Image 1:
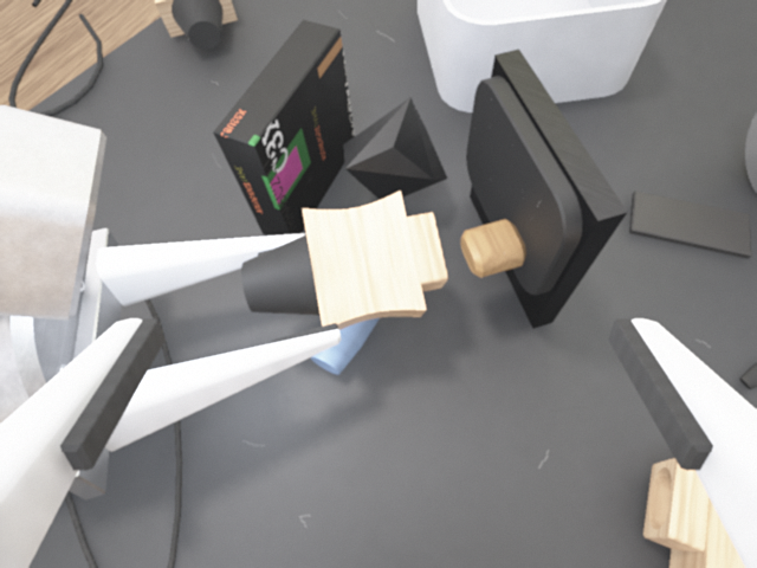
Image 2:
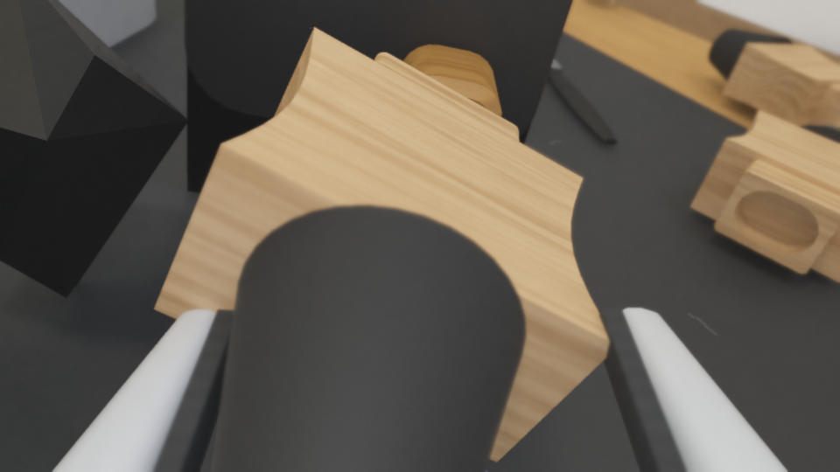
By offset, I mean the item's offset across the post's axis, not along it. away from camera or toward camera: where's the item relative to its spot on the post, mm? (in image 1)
away from camera, 1.7 mm
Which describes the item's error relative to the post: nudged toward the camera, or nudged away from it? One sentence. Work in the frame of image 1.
It's nudged away from the camera.
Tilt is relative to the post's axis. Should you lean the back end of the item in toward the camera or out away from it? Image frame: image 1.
toward
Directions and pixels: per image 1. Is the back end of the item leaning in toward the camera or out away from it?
away
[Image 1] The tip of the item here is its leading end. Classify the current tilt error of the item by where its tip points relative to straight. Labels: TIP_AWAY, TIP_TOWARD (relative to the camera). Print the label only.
TIP_TOWARD
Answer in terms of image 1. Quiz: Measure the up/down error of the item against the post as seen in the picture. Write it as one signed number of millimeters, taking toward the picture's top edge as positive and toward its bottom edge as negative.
+4.3 mm
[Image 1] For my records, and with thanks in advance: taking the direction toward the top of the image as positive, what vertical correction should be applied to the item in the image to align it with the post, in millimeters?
-4.3 mm
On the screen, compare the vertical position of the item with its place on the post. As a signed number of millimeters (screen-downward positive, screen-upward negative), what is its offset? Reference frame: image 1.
-4.3 mm
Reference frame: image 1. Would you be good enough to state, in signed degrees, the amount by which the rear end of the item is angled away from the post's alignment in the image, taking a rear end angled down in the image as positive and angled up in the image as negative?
-5.1°
